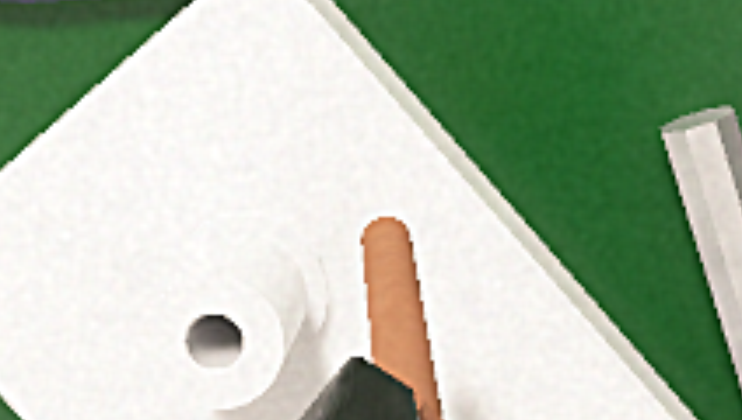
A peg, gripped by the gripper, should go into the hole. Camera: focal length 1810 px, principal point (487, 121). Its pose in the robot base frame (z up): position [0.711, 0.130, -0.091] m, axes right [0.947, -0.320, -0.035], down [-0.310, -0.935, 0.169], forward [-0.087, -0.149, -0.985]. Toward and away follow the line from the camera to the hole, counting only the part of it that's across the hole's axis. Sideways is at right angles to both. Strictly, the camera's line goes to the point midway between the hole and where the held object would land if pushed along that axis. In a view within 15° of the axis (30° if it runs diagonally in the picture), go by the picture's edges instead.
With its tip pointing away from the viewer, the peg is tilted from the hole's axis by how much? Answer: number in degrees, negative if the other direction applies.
-1
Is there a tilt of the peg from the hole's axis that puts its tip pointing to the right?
no
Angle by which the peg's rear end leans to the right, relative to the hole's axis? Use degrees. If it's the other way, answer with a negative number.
+9
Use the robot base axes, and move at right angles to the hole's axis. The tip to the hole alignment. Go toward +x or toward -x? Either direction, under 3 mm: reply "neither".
-x
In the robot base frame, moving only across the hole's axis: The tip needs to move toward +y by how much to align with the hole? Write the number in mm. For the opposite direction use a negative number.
-6
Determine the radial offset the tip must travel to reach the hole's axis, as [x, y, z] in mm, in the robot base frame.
[-20.7, -6.5, 0.0]
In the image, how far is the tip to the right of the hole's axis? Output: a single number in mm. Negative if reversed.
+9
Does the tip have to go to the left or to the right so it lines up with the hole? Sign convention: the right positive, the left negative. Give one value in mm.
-9
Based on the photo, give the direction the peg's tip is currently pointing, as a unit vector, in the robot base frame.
[-0.10, 0.13, -0.99]
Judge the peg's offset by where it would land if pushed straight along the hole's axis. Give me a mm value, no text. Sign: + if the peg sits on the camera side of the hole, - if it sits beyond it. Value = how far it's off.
19
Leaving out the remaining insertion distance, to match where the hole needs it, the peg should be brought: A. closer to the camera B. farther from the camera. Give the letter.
B
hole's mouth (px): (214, 343)
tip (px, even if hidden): (386, 237)
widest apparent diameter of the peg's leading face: 36 px
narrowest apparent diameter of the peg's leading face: 33 px
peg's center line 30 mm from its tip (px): (403, 368)
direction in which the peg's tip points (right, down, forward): [-0.10, -0.26, 0.96]
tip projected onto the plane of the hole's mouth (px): (394, 214)
